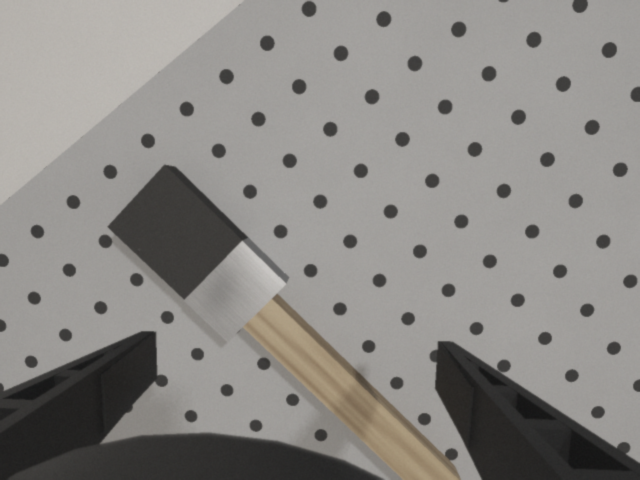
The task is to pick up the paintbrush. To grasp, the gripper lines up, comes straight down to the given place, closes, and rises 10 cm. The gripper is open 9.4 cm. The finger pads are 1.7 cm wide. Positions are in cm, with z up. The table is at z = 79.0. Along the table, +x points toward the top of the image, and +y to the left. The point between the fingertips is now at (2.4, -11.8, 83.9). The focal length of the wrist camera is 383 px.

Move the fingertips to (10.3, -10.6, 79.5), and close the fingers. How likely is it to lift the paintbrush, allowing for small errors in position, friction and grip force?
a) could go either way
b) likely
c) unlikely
c

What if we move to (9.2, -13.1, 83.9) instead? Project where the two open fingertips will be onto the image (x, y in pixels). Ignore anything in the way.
(186, 151) and (485, 158)

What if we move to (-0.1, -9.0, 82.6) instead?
(103, 401) and (349, 411)

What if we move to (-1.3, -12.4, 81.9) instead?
(199, 422) and (433, 431)

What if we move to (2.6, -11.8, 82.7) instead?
(171, 337) and (427, 345)
